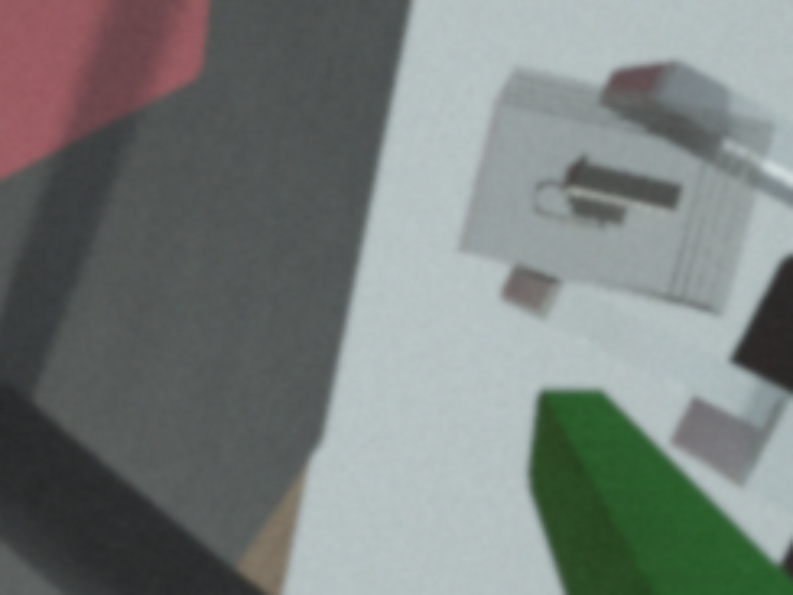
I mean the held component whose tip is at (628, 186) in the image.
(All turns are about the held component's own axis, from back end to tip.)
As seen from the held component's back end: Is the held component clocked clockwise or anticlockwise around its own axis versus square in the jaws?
Clockwise
